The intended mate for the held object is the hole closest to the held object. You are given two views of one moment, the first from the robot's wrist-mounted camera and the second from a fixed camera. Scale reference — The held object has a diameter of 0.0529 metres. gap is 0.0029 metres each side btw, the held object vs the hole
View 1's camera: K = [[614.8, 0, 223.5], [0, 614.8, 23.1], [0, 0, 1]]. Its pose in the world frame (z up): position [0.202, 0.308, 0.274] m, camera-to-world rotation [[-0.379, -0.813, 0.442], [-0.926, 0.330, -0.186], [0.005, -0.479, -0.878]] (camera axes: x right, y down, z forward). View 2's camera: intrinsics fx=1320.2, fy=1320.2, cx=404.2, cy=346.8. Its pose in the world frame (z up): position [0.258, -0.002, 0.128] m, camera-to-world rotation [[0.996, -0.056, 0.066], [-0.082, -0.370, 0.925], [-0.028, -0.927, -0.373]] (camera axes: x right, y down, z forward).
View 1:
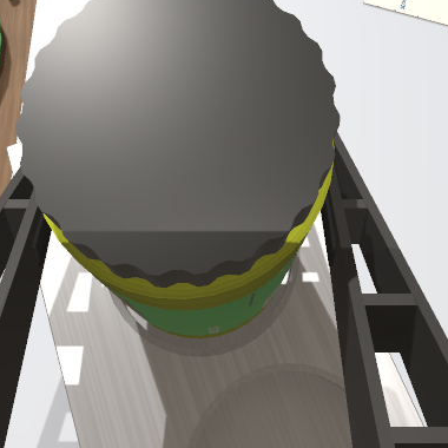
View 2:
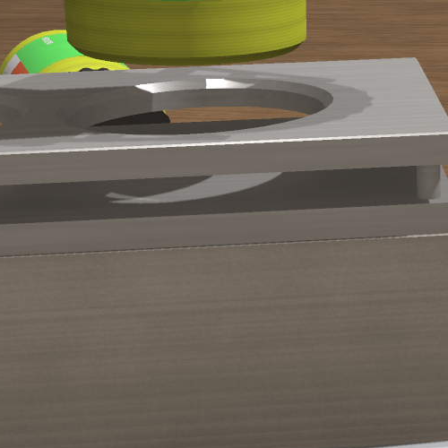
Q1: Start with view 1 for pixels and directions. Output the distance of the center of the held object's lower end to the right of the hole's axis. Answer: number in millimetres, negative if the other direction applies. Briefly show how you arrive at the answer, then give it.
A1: Lower end at (200, 239), hole at (201, 244)
Gap along the axis ≈ 13.1 mm
Pushed straight in, it lands at (201, 247)
Its miss has a component of 0.1 px to the left
Scale that way ≈ 3.15 px/mm
Offset = 0.1 / 3.15 = 0.0 mm
=> 0.0
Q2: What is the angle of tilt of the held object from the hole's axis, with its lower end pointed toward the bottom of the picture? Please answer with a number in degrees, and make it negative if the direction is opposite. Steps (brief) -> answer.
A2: Lower end at (200, 239)
50 mm back along its center line: (192, 194)
If it were straight, that would be at (193, 202)
The difference has a component of 8.2 px toward the top of the picture
At about 4.45 px/mm, that's 8.2 / 4.45 = 1.8 mm
Its back end leans asin(1.8 / 50) = 2° that way, so its lower end points toward the bottom of the picture
=> 2
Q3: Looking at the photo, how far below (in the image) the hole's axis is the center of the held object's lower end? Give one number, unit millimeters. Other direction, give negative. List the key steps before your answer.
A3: Lower end at (200, 239), hole at (201, 244)
Gap along the axis ≈ 13.1 mm
Pushed straight in, it lands at (201, 247)
Its miss has a component of 2.1 px toward the bottom of the picture
Scale that way ≈ 3.31 px/mm
Offset = 2.1 / 3.31 = 0.6 mm
=> 0.6
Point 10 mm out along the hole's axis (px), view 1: (200, 239)
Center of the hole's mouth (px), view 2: (196, 104)
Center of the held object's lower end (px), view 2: (188, 46)
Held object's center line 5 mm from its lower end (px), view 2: (187, 23)
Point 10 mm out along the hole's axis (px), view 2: (192, 59)
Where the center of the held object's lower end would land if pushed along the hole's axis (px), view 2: (193, 103)
